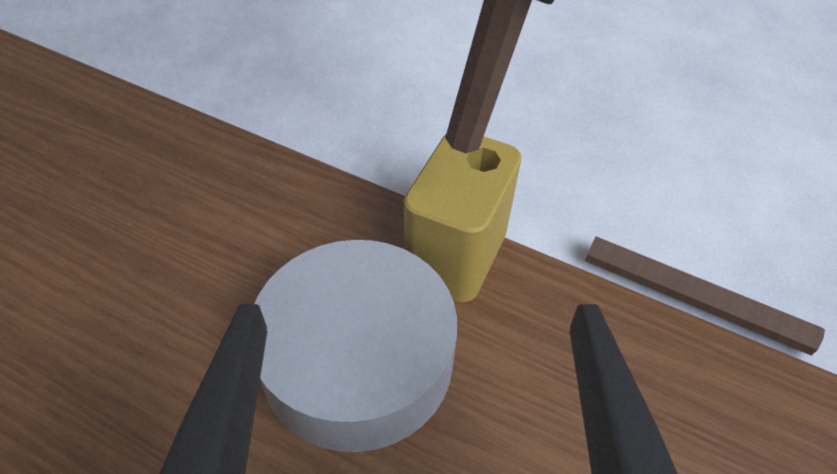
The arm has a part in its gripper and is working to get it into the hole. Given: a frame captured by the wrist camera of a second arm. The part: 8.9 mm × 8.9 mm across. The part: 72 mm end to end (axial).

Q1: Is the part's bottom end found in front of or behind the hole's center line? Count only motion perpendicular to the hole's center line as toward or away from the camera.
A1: in front
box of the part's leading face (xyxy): [445, 124, 481, 153]
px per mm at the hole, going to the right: 3.3
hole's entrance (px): (483, 159)
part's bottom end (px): (463, 138)

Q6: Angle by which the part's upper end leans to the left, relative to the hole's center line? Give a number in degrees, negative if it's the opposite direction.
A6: -8

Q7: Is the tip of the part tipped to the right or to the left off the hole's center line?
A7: left

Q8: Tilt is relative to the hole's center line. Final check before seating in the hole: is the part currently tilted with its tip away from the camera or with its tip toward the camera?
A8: It is tilted with its tip 5° away from the camera.
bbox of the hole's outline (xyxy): [466, 147, 500, 171]
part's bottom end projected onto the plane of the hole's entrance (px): (456, 210)

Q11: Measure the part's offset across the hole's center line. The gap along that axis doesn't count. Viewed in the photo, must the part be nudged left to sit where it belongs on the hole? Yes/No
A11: No

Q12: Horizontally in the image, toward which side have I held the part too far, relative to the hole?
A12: The left.
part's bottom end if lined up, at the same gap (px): (493, 86)
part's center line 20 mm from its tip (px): (482, 78)
